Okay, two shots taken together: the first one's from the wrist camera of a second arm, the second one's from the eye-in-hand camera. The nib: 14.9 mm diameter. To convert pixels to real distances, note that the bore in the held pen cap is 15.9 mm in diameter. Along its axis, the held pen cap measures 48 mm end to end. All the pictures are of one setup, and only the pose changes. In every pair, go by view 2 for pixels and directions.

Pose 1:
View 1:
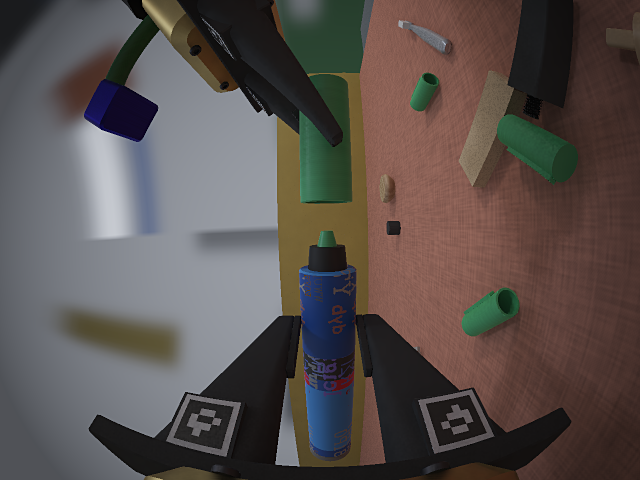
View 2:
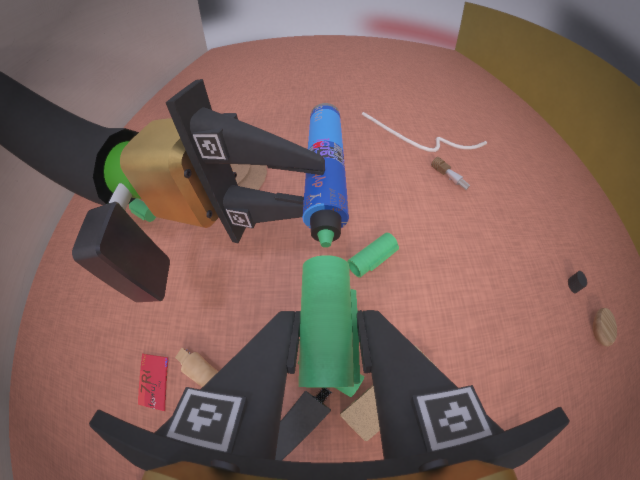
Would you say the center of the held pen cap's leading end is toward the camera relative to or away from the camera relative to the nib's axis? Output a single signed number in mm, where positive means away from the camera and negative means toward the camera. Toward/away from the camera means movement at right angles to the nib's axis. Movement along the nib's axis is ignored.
0.0

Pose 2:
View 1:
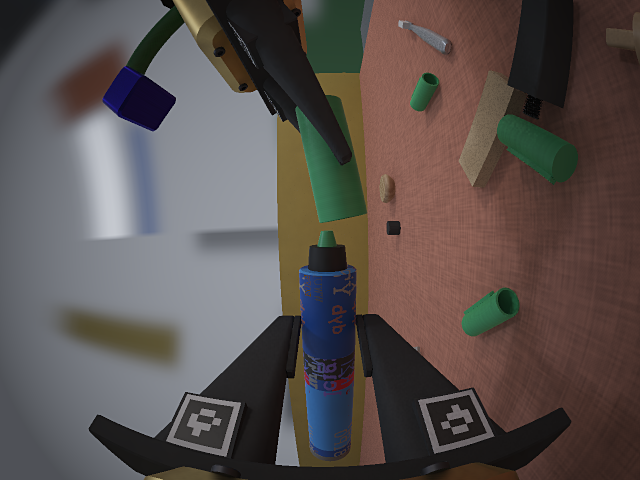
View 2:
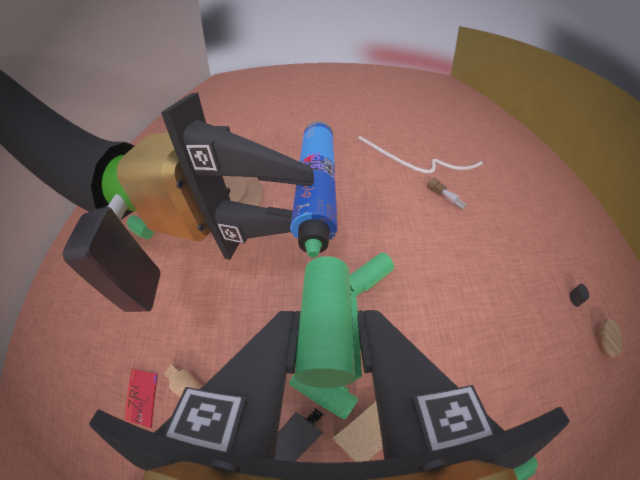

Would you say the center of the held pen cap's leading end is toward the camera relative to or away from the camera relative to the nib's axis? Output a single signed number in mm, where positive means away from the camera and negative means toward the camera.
6.4

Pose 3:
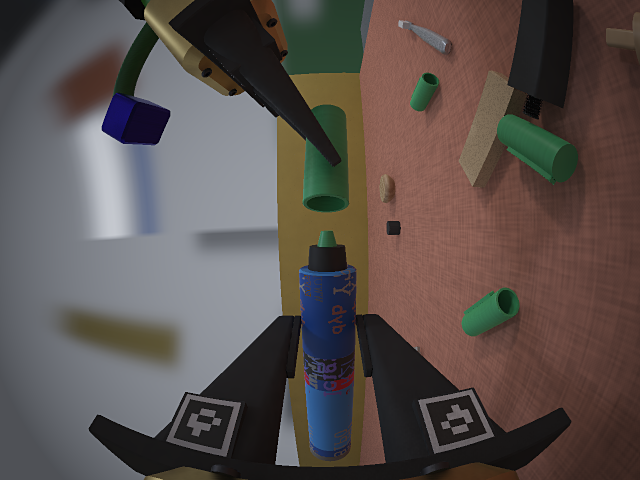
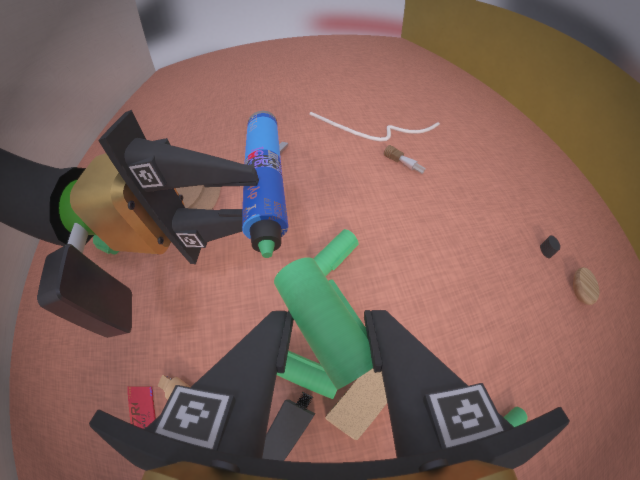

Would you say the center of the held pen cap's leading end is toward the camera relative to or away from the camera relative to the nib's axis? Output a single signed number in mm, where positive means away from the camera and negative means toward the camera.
-1.4

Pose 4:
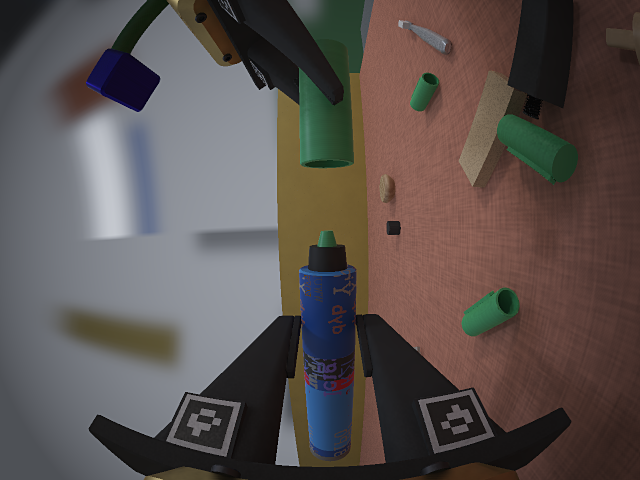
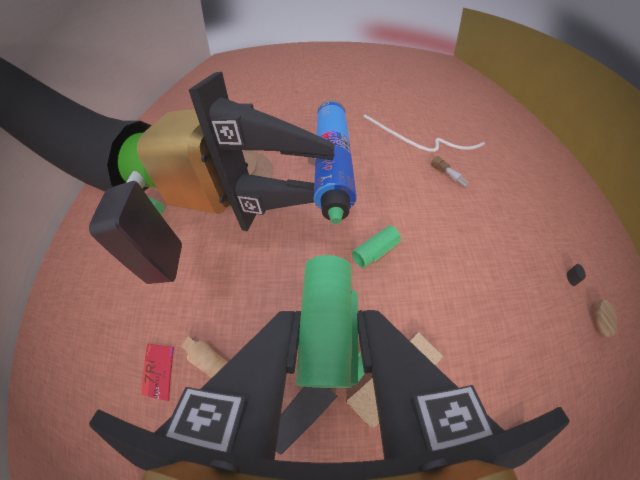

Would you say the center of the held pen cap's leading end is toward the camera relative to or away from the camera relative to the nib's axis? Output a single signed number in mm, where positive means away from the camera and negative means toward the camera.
0.5
